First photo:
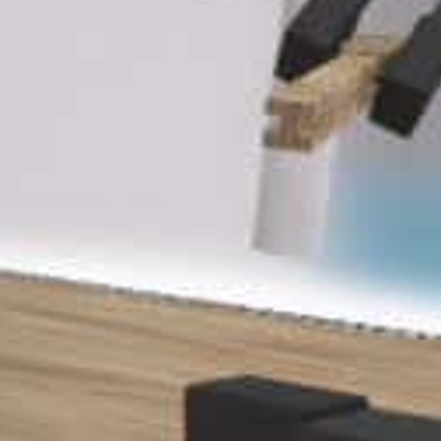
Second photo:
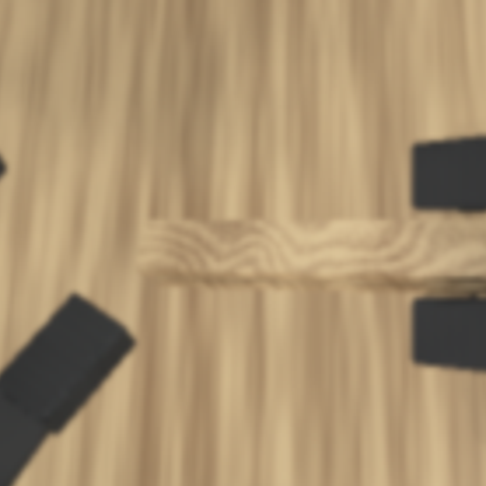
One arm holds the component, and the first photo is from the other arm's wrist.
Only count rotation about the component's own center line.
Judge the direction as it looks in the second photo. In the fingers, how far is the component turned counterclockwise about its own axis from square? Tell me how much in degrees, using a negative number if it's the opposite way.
-19
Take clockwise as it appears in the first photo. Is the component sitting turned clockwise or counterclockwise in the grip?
Counterclockwise
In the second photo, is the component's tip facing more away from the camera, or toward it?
Away
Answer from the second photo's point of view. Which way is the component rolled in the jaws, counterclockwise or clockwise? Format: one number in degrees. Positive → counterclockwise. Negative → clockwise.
-19
